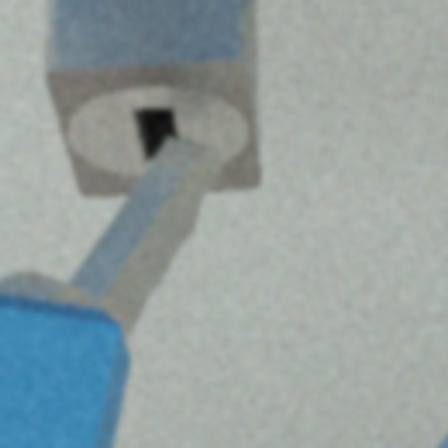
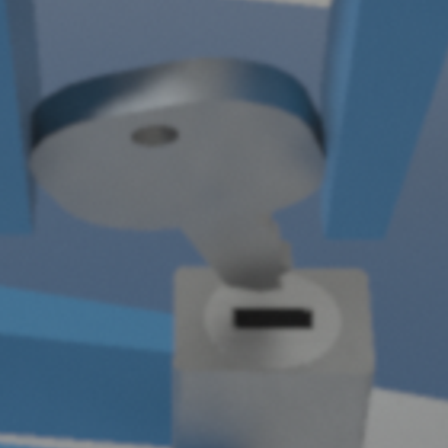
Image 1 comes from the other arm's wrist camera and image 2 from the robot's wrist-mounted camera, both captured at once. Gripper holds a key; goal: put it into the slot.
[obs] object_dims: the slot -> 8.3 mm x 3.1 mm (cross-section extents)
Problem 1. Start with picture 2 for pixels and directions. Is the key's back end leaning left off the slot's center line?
Yes

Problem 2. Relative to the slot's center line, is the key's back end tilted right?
No

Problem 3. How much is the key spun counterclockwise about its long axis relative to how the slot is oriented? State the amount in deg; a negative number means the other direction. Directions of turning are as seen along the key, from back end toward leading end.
0

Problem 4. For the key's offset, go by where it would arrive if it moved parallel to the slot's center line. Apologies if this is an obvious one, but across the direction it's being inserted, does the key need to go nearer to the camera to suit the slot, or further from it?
nearer

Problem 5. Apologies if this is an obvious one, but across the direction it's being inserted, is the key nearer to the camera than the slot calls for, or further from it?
further

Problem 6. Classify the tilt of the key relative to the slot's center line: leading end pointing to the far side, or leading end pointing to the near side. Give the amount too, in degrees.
Far side, 27°

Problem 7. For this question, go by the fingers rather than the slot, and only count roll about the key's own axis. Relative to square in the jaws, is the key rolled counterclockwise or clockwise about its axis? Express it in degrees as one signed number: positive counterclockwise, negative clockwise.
4
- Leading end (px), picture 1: [204, 156]
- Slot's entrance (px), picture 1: [158, 133]
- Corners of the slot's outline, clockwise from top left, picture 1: [132, 107], [173, 105], [183, 158], [144, 160]
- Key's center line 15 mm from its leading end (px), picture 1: [114, 288]
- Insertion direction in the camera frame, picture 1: [0.00, -0.90, 0.44]
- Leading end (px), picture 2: [270, 278]
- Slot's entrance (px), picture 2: [272, 318]
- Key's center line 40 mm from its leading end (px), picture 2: [153, 114]
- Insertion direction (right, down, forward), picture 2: [0.00, 0.64, 0.77]
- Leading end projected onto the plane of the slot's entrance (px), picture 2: [269, 294]
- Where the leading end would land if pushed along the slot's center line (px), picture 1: [203, 129]

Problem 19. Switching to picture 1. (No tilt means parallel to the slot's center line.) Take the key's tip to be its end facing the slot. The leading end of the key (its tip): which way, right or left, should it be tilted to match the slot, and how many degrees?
Left, 26°

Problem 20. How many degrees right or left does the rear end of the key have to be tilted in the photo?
26° right.
